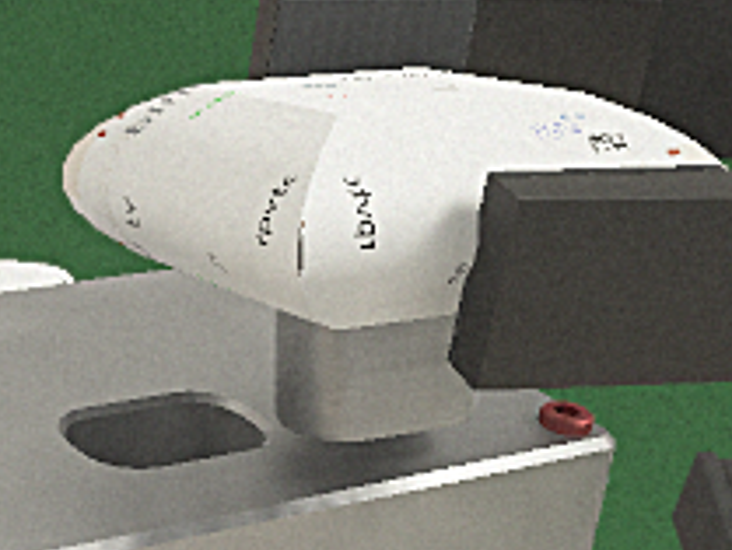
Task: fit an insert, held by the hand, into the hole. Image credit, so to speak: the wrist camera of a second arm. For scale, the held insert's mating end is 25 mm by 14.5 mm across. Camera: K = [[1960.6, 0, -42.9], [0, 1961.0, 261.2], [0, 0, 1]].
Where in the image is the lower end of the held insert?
(375, 418)
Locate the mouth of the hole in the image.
(166, 428)
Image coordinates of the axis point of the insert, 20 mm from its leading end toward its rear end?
(379, 258)
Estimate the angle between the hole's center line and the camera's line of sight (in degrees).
64
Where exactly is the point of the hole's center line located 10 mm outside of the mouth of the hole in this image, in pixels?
(176, 354)
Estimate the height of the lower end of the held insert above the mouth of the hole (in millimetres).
3.4
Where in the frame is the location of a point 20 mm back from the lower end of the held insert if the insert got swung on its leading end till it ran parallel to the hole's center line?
(402, 267)
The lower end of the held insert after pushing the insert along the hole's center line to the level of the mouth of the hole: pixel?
(371, 443)
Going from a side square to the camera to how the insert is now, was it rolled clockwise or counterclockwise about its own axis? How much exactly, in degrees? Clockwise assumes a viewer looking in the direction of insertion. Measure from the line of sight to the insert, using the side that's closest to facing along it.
35 deg counterclockwise
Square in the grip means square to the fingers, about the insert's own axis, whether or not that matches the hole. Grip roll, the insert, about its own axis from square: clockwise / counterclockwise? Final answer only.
counterclockwise
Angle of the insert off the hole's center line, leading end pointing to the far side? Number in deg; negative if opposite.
-8
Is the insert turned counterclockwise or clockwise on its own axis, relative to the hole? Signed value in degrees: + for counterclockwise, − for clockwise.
-6
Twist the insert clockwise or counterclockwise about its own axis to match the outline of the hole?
counterclockwise
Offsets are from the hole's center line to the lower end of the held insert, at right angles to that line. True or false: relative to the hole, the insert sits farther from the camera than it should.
True
